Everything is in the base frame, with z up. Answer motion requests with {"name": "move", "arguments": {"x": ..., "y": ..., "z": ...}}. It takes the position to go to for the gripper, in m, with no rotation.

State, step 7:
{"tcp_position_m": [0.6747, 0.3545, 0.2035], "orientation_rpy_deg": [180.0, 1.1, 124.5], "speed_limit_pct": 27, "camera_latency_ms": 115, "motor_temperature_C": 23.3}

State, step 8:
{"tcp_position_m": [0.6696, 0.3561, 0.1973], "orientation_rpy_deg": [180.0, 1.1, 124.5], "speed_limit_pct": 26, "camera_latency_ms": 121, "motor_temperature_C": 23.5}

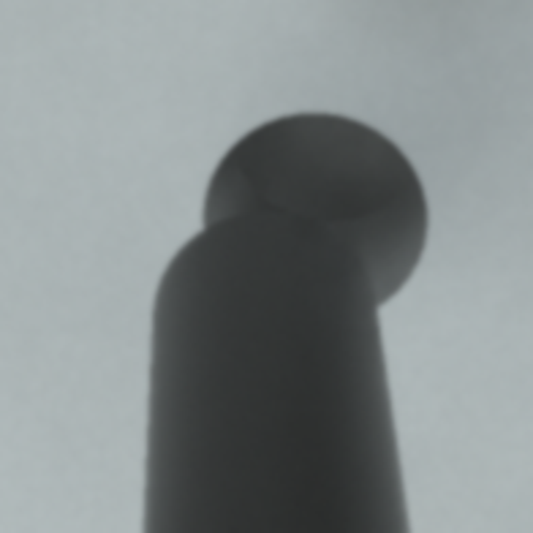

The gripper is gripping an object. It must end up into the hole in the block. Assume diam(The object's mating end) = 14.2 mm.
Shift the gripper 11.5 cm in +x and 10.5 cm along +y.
{"name": "move", "arguments": {"x": 0.7846, "y": 0.4611, "z": 0.1973}}
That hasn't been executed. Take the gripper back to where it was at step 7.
{"name": "move", "arguments": {"x": 0.6747, "y": 0.3545, "z": 0.2035}}
